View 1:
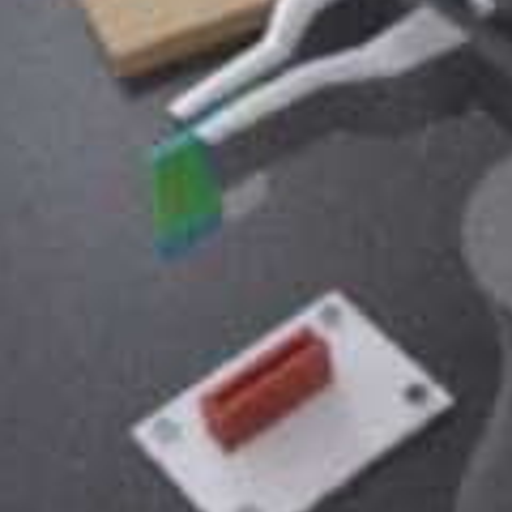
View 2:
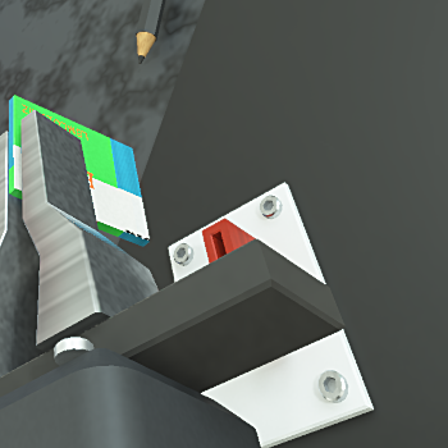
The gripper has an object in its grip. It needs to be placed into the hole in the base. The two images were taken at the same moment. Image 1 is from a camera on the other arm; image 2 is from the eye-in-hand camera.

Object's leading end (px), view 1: (215, 226)
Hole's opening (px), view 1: (263, 370)
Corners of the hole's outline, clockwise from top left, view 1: (212, 398), (305, 334), (313, 341), (219, 406)
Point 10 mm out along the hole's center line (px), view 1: (256, 340)
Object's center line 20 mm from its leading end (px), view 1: (210, 163)
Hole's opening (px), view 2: (226, 277)
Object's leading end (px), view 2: (138, 194)
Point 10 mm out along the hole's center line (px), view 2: (201, 261)
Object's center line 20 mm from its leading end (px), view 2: (61, 162)
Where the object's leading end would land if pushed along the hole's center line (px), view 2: (248, 265)
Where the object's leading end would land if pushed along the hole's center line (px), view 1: (244, 352)
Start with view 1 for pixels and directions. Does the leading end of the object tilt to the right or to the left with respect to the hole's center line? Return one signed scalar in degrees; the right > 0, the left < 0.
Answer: -5
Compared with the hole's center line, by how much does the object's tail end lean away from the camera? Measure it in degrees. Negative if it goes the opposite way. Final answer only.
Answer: -9
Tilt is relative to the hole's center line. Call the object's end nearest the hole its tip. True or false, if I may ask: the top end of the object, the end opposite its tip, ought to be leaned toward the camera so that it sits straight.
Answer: False
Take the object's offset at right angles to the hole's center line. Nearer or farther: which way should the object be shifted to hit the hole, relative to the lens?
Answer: Nearer
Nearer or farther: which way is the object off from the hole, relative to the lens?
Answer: Farther
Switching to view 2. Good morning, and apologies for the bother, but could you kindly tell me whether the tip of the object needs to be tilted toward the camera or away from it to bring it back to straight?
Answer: Away
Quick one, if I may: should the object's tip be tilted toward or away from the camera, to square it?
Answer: Away
